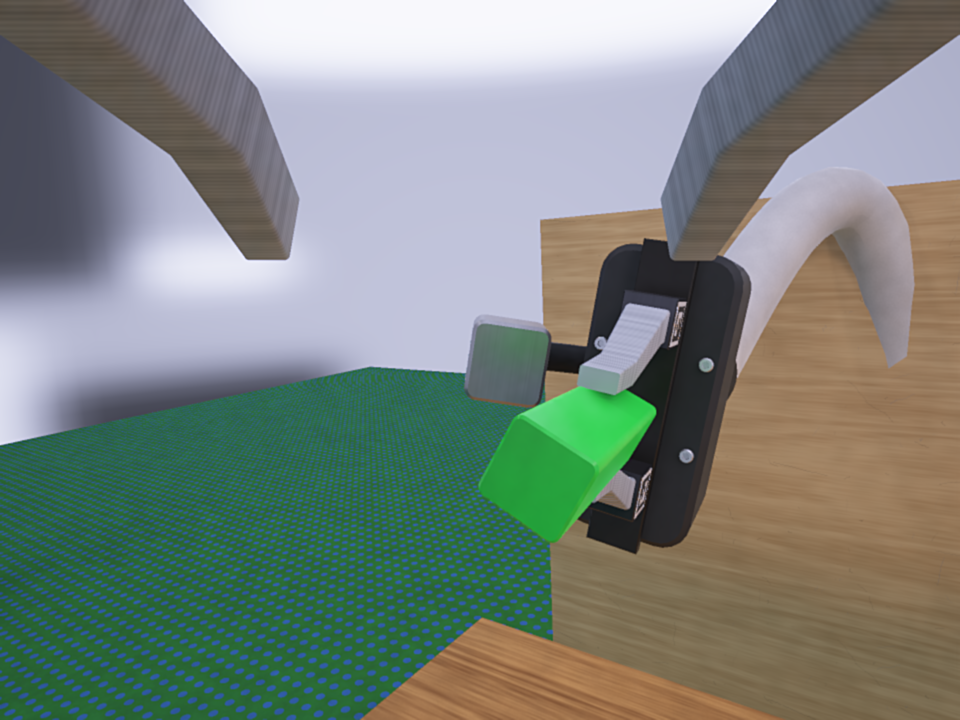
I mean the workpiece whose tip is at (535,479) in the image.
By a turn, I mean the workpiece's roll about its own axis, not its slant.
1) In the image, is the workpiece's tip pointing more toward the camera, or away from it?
toward

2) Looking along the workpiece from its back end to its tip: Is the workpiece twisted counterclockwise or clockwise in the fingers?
counterclockwise

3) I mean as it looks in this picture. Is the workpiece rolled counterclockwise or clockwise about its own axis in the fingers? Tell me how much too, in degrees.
18.6 degrees clockwise
